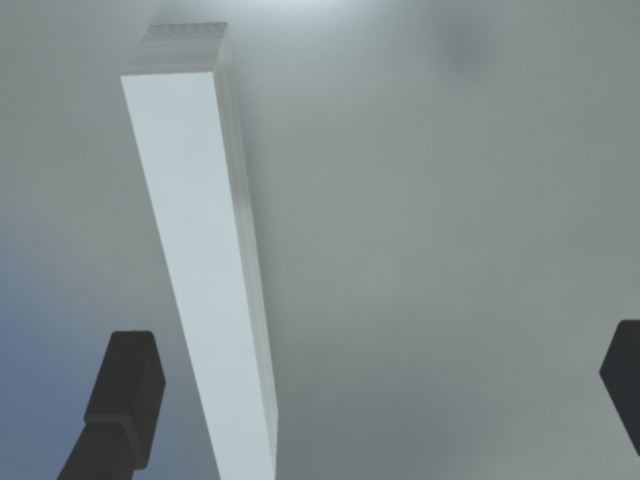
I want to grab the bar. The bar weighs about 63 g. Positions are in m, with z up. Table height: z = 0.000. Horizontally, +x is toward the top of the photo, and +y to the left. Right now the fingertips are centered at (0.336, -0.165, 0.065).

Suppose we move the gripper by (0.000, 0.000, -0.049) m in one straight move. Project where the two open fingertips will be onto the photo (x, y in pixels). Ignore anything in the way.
(198, 202) and (529, 195)

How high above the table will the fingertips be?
0.017 m

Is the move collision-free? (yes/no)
no

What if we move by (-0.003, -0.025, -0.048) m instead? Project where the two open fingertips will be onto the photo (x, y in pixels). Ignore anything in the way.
(302, 213) and (629, 206)

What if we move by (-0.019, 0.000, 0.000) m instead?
(176, 422) and (579, 413)

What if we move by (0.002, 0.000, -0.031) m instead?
(185, 240) and (555, 232)

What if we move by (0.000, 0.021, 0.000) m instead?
(43, 358) and (491, 348)
